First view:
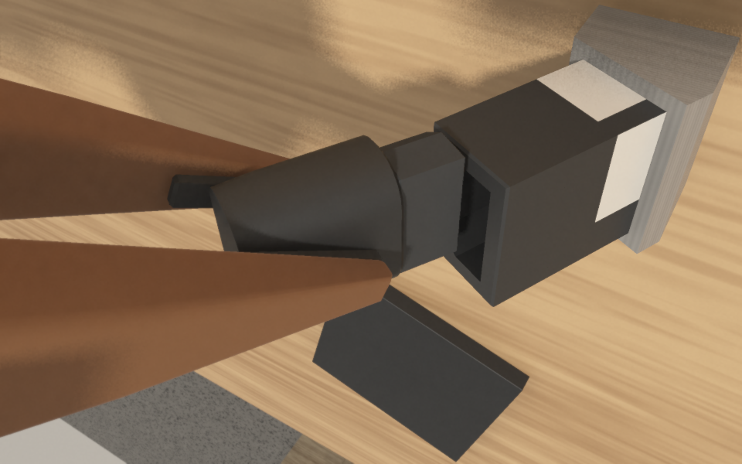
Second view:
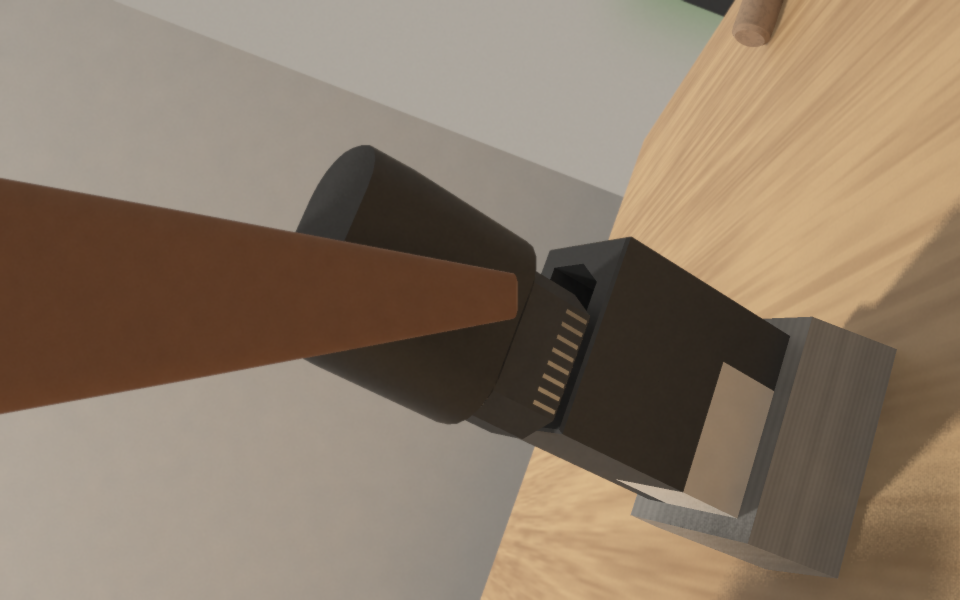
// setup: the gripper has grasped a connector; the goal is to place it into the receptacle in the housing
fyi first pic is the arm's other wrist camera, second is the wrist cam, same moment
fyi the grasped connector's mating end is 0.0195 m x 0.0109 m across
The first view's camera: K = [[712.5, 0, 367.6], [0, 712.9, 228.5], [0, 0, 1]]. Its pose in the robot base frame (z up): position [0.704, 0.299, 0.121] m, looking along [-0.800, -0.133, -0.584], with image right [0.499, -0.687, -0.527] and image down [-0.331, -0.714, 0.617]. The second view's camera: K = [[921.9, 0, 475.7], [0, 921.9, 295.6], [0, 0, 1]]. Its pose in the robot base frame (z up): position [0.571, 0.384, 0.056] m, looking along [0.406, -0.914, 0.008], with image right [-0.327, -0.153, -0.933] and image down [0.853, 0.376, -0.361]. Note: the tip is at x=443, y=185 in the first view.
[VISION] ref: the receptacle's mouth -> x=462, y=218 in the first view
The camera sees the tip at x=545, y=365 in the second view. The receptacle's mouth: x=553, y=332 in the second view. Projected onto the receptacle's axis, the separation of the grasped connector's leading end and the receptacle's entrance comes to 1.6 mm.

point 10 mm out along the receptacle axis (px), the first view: x=410, y=244
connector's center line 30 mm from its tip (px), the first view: x=262, y=250
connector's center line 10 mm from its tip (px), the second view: x=486, y=333
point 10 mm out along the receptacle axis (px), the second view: x=493, y=299
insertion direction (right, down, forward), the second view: [0.80, 0.43, 0.42]
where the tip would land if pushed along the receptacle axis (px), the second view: x=554, y=370
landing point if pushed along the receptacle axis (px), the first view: x=451, y=181
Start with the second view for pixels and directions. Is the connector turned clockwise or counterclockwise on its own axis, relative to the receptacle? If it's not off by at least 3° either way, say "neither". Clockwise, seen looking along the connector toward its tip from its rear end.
neither
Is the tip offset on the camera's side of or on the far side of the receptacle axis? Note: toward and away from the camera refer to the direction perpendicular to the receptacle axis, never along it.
camera's side
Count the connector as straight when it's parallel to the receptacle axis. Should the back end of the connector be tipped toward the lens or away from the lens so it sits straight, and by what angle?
Away from the lens, 5.6°
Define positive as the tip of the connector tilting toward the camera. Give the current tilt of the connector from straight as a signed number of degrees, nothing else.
-5.6
